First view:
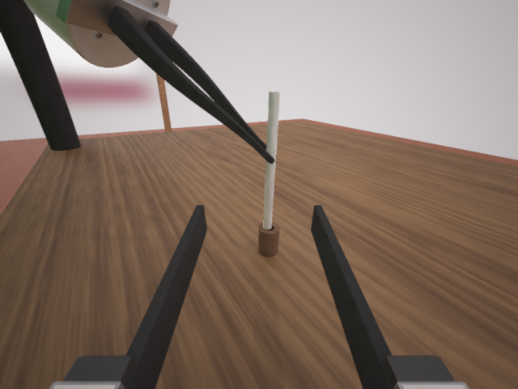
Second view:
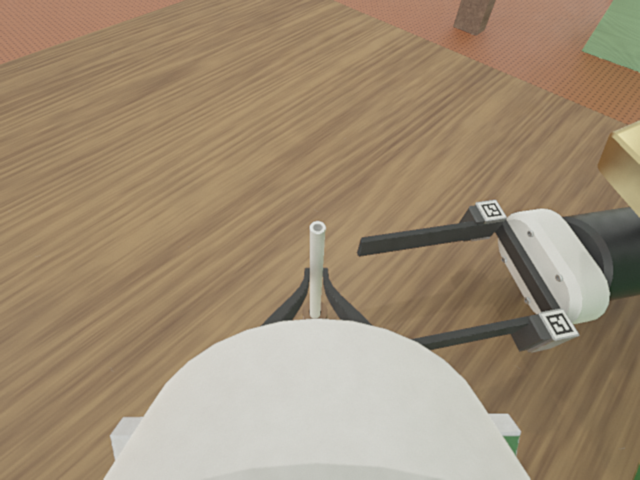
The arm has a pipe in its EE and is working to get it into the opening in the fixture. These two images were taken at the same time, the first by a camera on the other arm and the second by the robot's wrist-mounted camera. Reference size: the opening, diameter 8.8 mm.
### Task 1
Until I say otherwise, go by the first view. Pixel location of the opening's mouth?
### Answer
(269, 227)
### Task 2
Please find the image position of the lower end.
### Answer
(267, 226)
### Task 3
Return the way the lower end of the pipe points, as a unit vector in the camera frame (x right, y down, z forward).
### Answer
[-0.03, 0.88, 0.46]
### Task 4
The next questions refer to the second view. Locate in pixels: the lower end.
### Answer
(315, 313)
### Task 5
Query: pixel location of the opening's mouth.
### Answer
(315, 311)
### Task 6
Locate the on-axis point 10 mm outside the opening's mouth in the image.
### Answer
(314, 306)
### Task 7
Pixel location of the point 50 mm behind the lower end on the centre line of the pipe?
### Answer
(316, 282)
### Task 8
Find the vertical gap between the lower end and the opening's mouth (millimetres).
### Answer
0.2 mm
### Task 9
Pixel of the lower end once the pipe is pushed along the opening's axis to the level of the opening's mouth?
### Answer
(315, 313)
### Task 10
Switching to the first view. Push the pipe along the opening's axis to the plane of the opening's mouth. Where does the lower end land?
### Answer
(267, 227)
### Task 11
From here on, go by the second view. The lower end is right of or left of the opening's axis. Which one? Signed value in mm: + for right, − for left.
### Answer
0.0
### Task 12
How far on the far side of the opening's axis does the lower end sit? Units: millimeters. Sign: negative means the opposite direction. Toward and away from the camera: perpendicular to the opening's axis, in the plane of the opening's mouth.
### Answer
-1.8
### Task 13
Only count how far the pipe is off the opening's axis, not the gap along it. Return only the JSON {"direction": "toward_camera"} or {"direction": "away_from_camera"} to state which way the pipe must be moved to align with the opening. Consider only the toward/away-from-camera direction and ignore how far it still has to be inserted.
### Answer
{"direction": "away_from_camera"}
